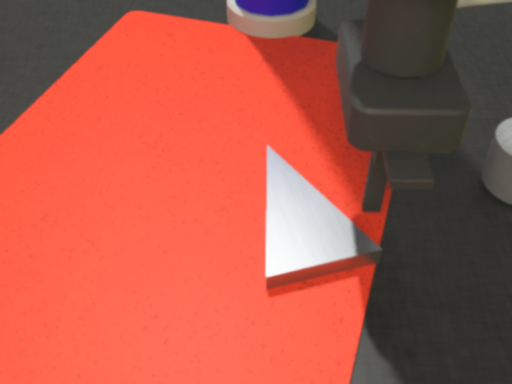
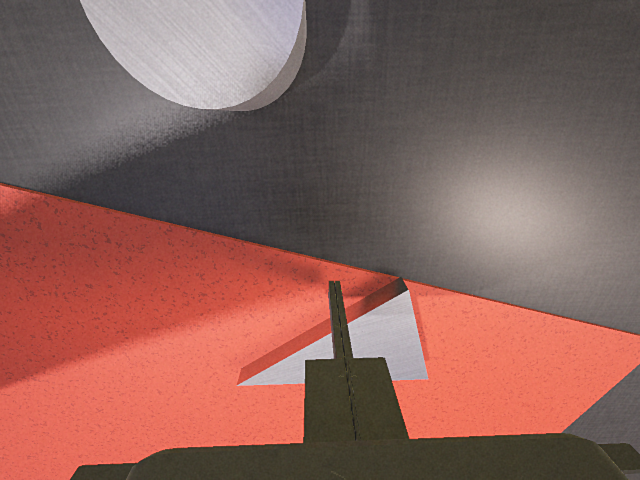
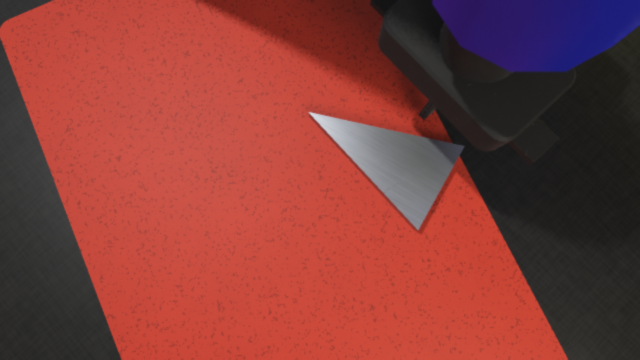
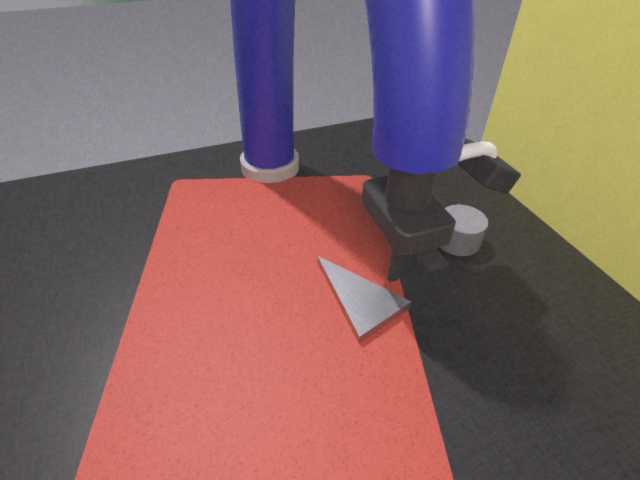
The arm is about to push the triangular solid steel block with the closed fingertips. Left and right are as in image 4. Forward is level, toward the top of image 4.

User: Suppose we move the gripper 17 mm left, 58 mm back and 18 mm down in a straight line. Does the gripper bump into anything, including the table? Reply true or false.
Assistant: true
